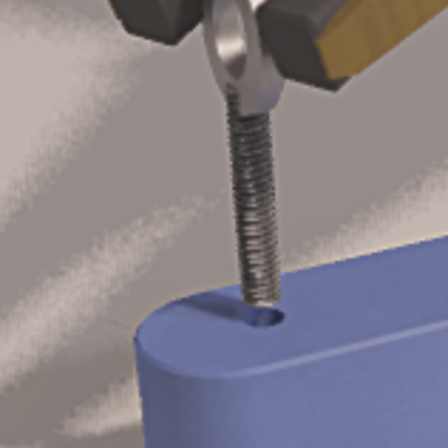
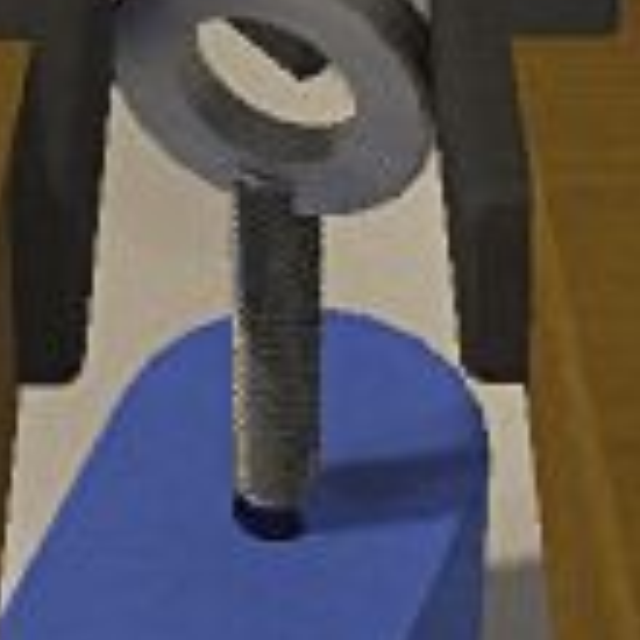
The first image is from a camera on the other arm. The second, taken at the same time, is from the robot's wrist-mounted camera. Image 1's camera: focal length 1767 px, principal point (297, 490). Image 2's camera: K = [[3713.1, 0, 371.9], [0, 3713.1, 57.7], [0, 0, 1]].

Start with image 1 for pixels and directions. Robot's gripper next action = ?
It's lined up and straight, so guide it straight in.
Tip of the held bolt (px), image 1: (261, 299)
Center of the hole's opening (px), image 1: (263, 317)
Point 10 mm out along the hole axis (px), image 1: (256, 221)
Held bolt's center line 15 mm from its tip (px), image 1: (250, 150)
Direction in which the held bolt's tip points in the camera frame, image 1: [0.05, 0.84, 0.53]
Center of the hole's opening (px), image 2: (277, 506)
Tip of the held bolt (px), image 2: (277, 477)
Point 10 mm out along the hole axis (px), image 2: (276, 363)
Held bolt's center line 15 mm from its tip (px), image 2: (276, 254)
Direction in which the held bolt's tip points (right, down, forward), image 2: [-0.02, 0.72, 0.70]
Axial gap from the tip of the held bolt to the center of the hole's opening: 2.0 mm
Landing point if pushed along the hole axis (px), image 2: (277, 504)
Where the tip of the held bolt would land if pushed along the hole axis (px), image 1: (262, 317)
